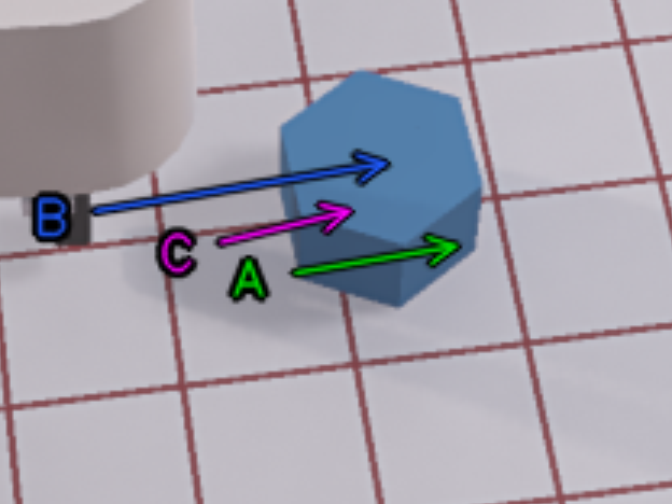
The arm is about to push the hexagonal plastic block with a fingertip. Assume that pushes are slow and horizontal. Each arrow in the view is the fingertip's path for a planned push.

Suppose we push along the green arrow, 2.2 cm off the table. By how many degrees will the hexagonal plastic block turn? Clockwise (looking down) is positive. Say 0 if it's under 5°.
-26
